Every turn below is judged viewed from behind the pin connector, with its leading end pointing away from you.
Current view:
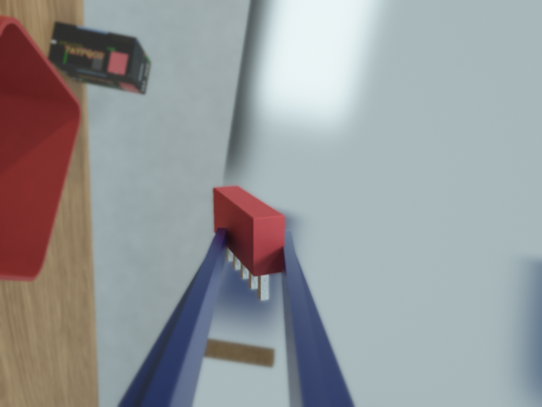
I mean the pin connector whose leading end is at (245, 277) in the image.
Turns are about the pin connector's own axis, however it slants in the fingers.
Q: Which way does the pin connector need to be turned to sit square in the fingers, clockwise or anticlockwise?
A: clockwise
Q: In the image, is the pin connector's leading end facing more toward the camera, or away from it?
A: away
